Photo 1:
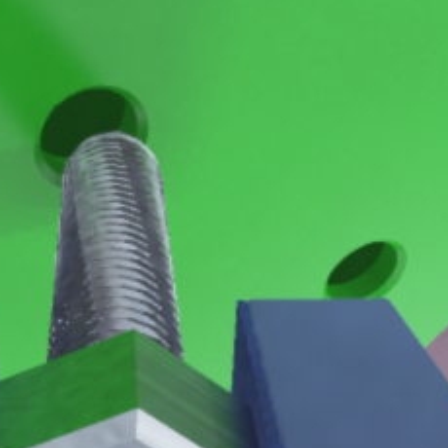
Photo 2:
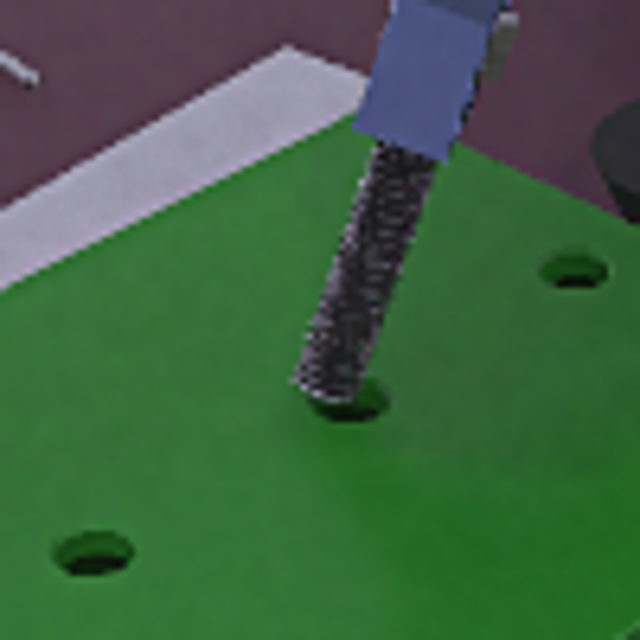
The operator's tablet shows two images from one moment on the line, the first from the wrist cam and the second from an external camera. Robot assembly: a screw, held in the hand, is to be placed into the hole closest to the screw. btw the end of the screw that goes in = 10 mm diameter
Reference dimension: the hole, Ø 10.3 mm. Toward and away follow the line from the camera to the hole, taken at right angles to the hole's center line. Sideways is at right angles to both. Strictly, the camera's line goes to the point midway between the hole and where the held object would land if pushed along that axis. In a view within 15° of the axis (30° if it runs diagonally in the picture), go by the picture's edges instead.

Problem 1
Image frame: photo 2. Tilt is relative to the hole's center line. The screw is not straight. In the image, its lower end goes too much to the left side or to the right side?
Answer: left
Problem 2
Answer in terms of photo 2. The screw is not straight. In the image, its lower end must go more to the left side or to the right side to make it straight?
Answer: right
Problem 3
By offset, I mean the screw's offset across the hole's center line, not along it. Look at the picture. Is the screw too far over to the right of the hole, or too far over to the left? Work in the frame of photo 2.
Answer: left
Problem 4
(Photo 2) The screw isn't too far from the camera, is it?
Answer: No, it isn't.
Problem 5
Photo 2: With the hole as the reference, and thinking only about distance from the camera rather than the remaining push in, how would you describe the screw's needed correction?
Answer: Further from the camera
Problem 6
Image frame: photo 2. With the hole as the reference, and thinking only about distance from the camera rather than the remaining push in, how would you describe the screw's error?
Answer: Closer to the camera than the target
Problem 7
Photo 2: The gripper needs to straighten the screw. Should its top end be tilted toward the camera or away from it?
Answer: toward
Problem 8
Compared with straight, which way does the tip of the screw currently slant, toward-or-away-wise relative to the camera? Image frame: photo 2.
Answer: Toward the camera
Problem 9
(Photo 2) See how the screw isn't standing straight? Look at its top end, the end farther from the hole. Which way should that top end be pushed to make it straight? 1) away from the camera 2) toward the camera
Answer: 2
